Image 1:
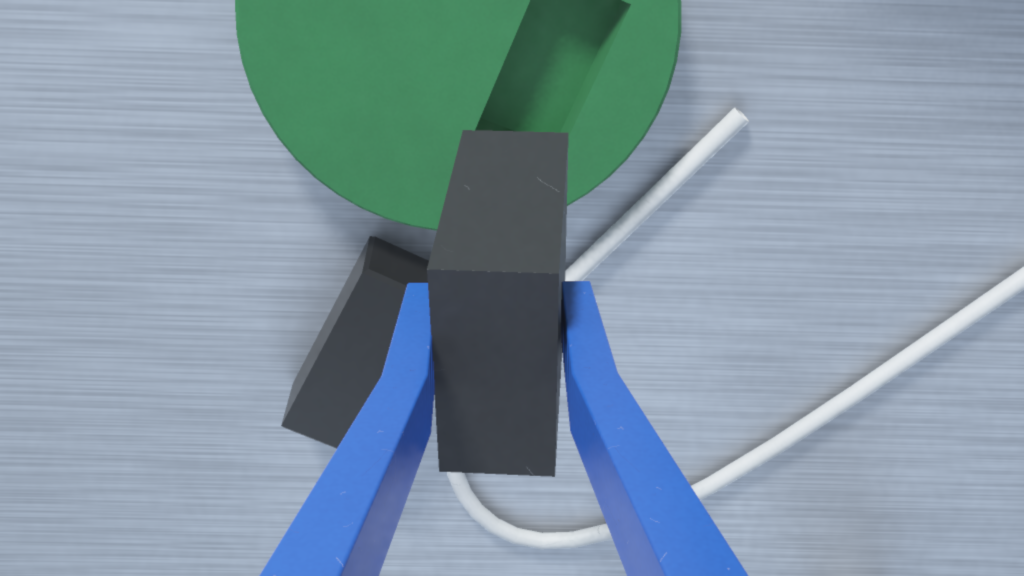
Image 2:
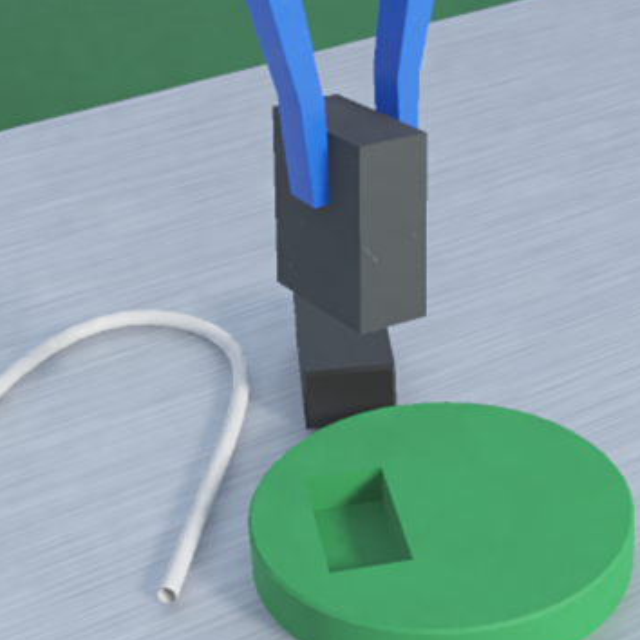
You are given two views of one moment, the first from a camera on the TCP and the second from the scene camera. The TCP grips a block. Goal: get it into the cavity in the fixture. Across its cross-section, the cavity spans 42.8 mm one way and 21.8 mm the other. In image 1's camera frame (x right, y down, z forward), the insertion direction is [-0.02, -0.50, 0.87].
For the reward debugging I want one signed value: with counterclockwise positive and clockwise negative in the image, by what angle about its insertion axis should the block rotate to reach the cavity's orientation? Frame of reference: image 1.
-23.0°

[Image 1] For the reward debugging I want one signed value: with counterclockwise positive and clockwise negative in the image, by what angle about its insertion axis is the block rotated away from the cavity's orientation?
23.0°

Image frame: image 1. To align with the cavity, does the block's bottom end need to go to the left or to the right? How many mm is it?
10 mm right

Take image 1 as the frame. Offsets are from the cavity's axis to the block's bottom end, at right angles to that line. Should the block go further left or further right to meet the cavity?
right

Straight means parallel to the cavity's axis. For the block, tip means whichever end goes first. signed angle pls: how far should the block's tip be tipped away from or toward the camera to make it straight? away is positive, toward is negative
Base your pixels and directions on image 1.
+3.1°

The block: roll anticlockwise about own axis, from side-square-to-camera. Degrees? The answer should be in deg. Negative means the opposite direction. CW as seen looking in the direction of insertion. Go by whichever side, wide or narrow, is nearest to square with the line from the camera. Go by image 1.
7.1

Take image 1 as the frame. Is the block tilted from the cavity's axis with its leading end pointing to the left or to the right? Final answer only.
right

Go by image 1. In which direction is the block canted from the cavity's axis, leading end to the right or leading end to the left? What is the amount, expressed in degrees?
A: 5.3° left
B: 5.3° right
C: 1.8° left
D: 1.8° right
B

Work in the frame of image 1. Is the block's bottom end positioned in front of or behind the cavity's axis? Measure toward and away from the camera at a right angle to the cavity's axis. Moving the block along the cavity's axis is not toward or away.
behind

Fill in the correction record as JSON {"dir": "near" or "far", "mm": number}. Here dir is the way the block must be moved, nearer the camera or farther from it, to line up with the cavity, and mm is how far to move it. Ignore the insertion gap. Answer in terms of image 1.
{"dir": "near", "mm": 11}
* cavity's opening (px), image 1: [550, 69]
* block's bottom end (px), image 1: [516, 226]
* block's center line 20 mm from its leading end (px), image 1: [508, 281]
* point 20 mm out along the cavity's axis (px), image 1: [554, 99]
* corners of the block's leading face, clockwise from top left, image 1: [462, 130], [568, 132], [564, 313], [469, 309]
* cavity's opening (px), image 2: [356, 517]
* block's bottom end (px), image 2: [349, 298]
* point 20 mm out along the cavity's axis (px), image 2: [352, 455]
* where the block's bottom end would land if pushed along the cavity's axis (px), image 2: [360, 484]
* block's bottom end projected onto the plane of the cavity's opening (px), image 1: [511, 118]
